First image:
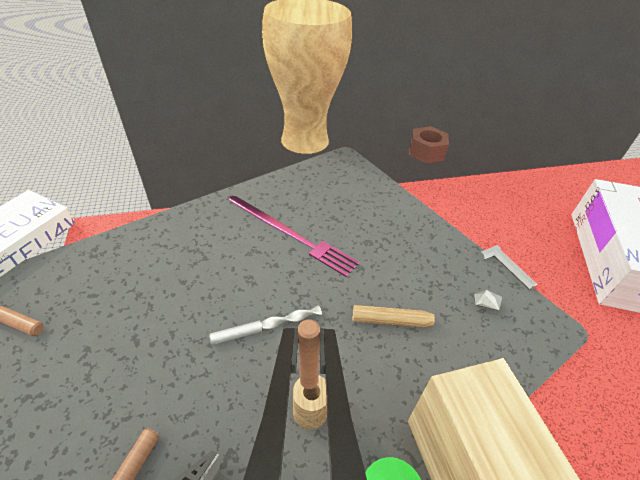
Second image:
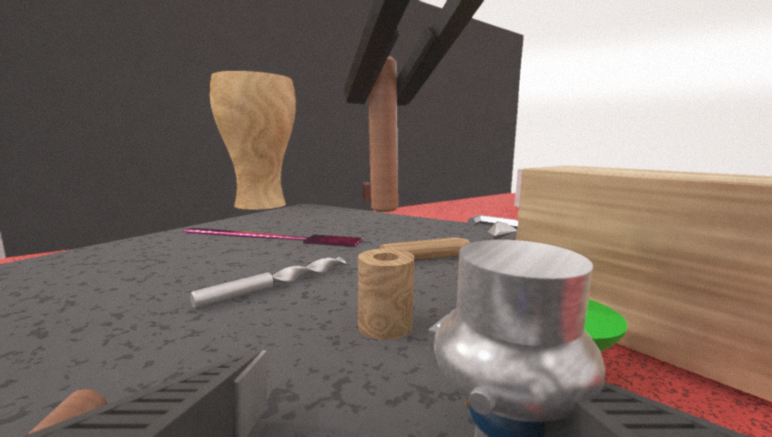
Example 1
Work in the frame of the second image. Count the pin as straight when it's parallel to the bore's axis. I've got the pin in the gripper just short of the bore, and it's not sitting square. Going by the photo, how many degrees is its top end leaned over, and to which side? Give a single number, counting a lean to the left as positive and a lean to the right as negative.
2°

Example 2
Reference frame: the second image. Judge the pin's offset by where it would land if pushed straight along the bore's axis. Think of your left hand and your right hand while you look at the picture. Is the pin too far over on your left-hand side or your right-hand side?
It's too far over on the left-hand side.

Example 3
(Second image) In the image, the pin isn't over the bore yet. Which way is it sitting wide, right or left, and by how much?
Left, 0.7 mm

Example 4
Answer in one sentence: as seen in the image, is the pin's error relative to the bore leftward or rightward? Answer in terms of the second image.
Its error is leftward.

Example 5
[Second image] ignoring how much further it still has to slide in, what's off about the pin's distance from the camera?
it's too close
